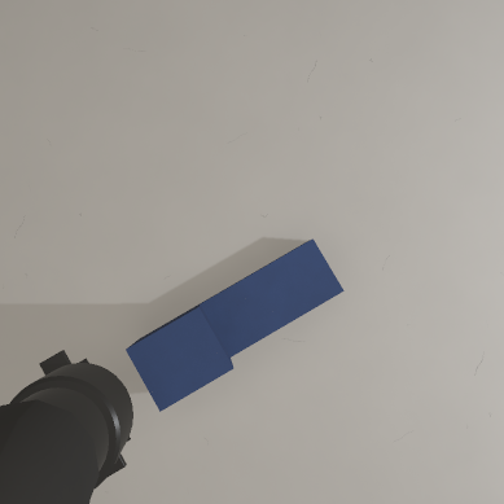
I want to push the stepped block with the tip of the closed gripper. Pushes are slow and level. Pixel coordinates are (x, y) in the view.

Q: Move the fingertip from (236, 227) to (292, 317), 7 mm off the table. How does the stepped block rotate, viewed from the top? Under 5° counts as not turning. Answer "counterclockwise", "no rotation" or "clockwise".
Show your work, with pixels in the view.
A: In the view, it goes mostly down.
The center of mass is at (211, 334).
The push's line passes right of the center of mass.
Pushing down, right of the center of mass, turns it clockwise.
Answer: clockwise
